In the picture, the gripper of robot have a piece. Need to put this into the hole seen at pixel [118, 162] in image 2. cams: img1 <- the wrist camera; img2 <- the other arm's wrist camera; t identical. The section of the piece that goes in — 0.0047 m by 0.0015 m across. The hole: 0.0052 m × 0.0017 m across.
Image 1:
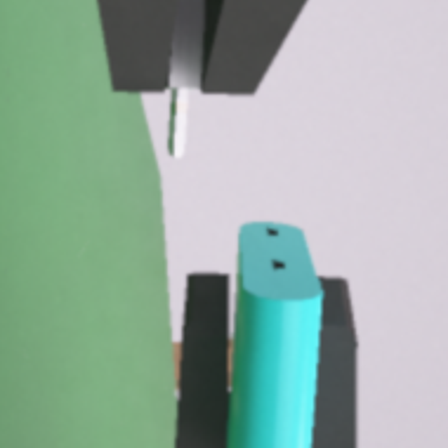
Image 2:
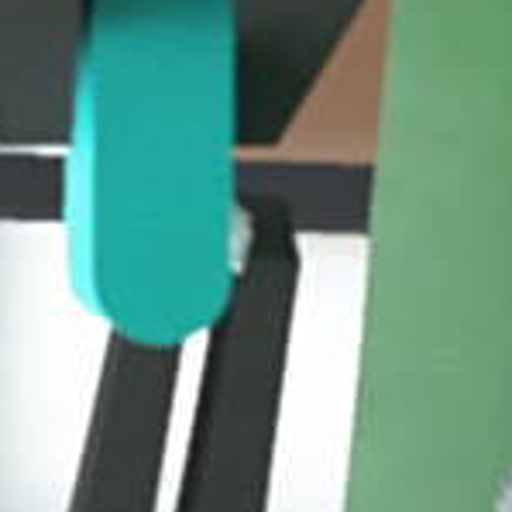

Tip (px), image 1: [175, 156]
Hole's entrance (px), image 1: [278, 264]
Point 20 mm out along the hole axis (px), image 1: [287, 123]
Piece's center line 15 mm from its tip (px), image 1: [183, 42]
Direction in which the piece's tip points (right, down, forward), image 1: [-0.07, 1.00, -0.03]
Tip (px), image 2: [240, 252]
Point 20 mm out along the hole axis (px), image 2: [101, 173]
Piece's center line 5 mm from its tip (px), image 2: [232, 244]
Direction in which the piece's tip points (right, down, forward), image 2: [0.05, 0.14, -0.99]
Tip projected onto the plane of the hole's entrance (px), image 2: [270, 252]
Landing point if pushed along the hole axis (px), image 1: [169, 275]
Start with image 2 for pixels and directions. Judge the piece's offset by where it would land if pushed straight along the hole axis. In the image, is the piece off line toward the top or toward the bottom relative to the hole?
Toward the bottom
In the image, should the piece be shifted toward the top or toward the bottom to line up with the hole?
Toward the top
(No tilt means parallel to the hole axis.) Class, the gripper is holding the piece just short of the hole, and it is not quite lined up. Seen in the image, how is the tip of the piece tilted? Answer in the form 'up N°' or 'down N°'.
down 10.7°
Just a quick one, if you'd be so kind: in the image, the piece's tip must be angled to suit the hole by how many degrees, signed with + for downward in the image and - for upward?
-10.7°
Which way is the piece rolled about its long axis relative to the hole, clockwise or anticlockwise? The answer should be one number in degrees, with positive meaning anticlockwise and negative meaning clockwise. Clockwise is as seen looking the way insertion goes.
13.3
